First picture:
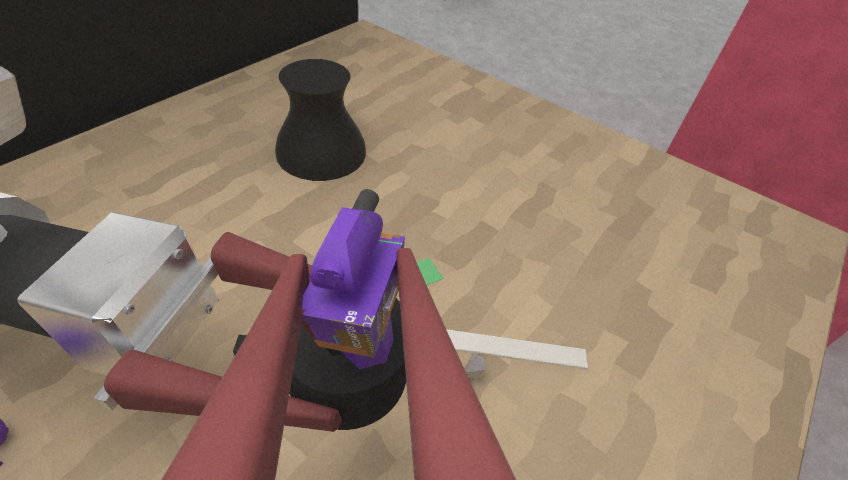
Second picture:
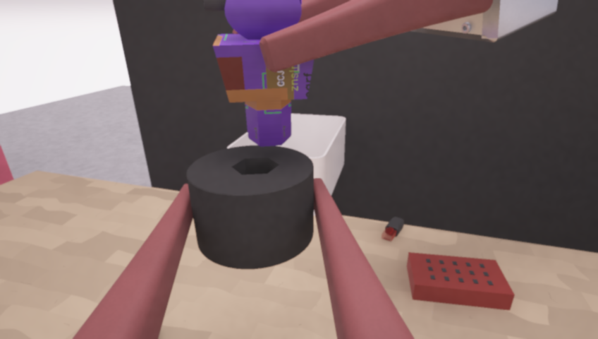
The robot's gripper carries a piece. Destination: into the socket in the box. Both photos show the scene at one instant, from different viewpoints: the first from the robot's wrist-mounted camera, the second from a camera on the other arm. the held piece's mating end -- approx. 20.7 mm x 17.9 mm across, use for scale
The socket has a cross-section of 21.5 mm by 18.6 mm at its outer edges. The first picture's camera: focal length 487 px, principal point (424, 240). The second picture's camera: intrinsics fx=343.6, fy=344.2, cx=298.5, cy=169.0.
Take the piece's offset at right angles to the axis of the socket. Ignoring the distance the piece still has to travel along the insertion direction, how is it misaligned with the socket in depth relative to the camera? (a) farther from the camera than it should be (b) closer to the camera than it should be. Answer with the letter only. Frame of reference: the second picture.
a
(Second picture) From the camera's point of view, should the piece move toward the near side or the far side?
Toward the near side.
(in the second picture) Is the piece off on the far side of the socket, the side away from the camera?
Yes
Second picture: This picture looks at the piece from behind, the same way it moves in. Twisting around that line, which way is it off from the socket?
Counterclockwise.
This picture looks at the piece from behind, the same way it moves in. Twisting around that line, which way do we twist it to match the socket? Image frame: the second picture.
Clockwise.
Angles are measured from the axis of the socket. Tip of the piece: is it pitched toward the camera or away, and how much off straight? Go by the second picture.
Away, 7°
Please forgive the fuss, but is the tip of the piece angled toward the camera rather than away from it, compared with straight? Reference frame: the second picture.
No
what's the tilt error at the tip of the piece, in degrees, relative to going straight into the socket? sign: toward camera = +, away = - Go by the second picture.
-7°
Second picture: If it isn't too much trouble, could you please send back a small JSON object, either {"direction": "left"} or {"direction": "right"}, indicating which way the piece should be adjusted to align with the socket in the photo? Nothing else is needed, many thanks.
{"direction": "left"}
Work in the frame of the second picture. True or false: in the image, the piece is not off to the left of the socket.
True
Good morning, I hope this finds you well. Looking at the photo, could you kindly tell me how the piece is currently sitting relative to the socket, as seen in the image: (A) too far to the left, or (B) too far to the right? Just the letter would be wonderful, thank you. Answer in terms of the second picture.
B
